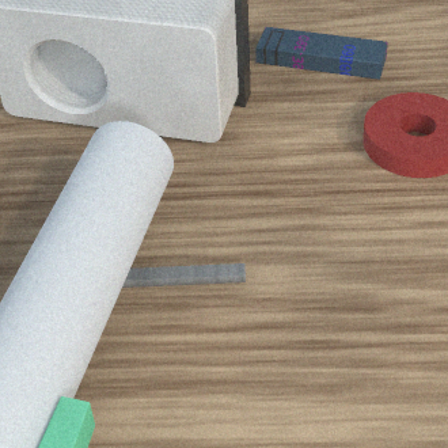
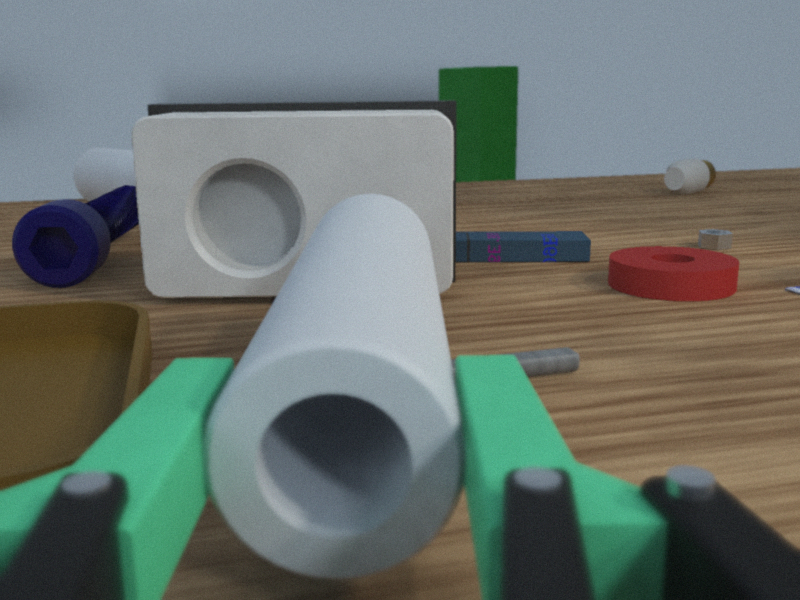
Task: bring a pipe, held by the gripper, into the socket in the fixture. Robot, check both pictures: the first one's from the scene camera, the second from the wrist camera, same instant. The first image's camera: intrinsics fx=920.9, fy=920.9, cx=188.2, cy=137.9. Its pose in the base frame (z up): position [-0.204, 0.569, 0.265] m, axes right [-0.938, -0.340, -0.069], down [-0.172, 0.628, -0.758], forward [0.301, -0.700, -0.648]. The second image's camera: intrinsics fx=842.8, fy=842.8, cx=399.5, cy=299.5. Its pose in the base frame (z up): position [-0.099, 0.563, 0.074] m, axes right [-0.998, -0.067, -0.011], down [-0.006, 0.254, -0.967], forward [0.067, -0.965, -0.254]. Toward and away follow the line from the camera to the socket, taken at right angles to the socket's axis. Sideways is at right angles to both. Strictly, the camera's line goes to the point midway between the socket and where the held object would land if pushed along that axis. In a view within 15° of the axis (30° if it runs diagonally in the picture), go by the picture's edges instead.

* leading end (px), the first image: (132,155)
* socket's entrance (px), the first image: (66,78)
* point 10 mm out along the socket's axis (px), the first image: (57,91)
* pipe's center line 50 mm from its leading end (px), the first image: (86,246)
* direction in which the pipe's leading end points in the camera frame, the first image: [0.28, -0.64, 0.72]
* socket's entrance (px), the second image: (245,219)
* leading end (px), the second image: (370,253)
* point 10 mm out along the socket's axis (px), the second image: (240,224)
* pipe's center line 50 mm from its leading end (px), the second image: (363,297)
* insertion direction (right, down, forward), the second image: [0.00, -0.25, 0.97]
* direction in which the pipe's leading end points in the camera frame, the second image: [0.00, -0.25, 0.97]
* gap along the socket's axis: 37.4 mm
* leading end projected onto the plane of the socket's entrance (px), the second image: (374,230)
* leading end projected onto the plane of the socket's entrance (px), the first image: (160,97)

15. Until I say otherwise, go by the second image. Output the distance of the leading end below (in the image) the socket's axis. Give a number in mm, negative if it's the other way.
3.9

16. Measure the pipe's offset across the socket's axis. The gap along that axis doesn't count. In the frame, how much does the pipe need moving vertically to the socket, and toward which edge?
3.9 mm, toward the top edge

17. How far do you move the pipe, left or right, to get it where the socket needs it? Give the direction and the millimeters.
42.5 mm left

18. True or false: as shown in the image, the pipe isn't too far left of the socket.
True

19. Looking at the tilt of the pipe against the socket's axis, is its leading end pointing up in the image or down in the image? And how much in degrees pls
0 degrees

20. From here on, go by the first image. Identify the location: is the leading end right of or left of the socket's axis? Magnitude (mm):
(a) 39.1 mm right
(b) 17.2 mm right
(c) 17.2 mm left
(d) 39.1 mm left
a

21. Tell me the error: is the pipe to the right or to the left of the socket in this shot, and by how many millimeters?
To the right, 39.1 millimeters

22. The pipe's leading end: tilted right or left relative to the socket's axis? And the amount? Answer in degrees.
0 degrees
